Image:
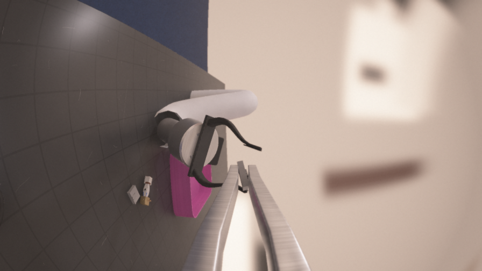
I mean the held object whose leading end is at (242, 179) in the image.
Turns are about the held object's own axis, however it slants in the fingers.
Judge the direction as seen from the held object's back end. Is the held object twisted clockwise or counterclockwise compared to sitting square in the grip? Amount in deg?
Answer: 13° counterclockwise
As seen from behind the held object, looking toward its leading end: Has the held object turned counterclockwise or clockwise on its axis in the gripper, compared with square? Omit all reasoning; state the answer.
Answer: Counterclockwise
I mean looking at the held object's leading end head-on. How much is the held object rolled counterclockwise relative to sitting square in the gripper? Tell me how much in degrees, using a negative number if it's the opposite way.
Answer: -13
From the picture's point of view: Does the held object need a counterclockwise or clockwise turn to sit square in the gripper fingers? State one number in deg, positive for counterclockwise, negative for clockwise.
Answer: -13
